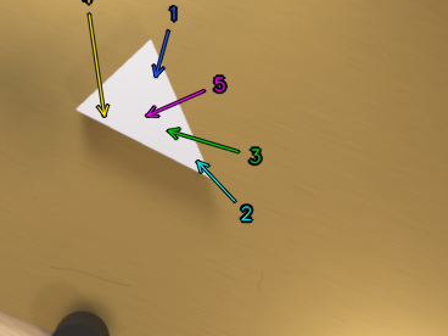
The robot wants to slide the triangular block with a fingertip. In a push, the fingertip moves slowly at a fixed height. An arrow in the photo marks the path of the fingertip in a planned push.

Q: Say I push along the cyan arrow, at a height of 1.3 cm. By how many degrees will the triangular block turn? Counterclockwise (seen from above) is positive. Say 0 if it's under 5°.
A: 0
